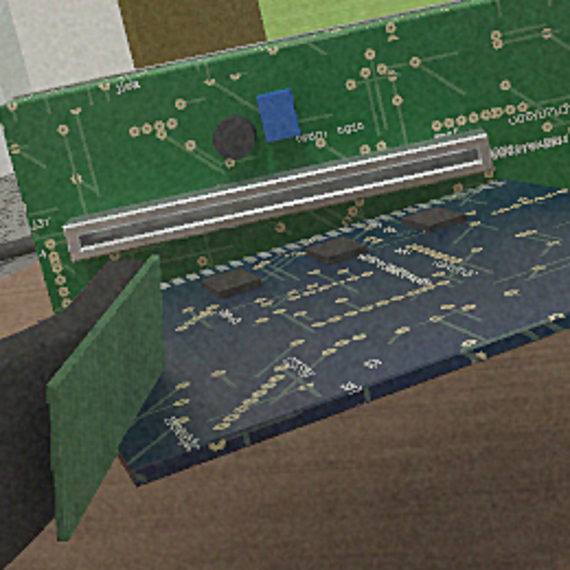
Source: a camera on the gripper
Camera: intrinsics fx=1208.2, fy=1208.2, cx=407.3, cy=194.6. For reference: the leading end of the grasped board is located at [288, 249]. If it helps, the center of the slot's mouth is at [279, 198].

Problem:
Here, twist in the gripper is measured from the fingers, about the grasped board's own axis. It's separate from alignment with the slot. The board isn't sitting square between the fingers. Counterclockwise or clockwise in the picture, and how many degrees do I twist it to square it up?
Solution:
Clockwise, 13°

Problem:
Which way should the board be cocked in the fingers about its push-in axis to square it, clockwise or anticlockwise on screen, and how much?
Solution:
clockwise, 13°

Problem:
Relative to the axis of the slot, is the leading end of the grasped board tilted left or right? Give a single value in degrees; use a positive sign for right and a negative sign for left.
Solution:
-20

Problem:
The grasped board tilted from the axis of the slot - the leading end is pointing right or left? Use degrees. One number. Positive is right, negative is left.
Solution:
-20

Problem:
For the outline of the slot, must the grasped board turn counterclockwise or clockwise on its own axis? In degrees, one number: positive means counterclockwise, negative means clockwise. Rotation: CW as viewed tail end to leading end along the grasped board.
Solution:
0

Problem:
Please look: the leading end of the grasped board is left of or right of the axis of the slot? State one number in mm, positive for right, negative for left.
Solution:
2.6

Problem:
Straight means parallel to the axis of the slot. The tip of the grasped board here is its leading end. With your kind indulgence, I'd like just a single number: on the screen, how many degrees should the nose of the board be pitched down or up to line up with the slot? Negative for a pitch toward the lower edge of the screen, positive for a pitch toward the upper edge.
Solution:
+5°

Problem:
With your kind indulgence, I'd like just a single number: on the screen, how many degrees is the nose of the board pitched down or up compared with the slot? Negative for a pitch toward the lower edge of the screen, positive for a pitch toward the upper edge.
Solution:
-5°

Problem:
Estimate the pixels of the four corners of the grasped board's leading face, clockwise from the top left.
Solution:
[47, 317], [494, 180], [496, 191], [50, 329]

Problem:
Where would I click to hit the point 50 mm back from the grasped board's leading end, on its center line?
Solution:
[443, 316]

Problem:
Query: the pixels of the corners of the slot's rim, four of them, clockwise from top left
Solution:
[83, 235], [472, 149], [474, 161], [86, 247]

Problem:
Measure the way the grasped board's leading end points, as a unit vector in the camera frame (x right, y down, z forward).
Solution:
[-0.40, -0.09, 0.91]

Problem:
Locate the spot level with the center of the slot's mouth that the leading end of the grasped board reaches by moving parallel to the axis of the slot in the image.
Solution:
[295, 195]

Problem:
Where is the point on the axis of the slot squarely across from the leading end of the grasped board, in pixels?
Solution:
[269, 253]
